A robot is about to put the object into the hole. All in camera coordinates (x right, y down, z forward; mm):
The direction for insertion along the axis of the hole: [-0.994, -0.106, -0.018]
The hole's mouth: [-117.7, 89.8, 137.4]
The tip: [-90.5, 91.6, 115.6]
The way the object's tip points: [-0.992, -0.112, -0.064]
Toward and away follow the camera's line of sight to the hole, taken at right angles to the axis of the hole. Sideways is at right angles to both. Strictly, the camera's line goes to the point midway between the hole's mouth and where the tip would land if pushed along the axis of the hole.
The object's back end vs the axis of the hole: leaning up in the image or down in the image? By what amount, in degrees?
up, 1.3°

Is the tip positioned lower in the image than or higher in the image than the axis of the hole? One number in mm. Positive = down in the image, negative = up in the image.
+12.9

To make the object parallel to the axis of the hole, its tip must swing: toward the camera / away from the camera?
away

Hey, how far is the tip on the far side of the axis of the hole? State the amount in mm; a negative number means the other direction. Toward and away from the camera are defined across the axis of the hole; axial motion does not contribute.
-18.2
